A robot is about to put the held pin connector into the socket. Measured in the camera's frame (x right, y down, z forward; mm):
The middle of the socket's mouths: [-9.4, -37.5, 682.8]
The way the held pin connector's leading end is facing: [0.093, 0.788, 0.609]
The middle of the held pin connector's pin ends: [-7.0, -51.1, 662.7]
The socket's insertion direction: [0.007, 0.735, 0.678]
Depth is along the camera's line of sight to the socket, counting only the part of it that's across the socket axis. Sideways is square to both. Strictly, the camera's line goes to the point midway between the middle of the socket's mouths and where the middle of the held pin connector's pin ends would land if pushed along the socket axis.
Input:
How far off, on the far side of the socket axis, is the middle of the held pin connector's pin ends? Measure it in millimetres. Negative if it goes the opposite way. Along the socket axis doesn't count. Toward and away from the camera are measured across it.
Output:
-5.6
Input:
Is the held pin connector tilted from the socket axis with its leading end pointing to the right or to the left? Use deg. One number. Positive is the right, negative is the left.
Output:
+5
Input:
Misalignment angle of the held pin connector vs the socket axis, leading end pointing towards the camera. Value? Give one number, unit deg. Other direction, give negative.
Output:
+5
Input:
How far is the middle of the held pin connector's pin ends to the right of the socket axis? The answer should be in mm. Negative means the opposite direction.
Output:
+2.5
